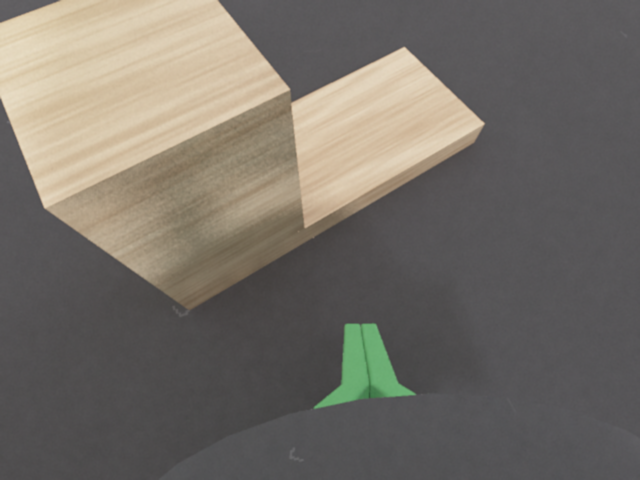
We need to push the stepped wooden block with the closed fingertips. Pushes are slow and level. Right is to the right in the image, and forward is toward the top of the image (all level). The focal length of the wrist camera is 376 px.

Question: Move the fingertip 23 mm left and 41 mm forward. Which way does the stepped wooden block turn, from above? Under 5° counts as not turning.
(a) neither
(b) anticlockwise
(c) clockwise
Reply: b

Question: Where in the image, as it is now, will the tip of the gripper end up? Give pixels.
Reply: [280, 206]

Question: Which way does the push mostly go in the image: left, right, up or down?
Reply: up

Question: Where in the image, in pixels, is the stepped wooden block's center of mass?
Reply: [232, 157]

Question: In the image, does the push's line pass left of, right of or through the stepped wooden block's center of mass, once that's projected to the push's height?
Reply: Right of it

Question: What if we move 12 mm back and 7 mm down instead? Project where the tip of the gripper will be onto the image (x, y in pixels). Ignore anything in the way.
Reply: [359, 388]

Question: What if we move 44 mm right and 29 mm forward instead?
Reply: [501, 238]

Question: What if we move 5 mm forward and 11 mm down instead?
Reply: [356, 329]

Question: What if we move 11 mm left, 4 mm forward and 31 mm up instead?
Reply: [317, 294]

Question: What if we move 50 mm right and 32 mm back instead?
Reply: [581, 476]

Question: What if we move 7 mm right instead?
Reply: [385, 338]
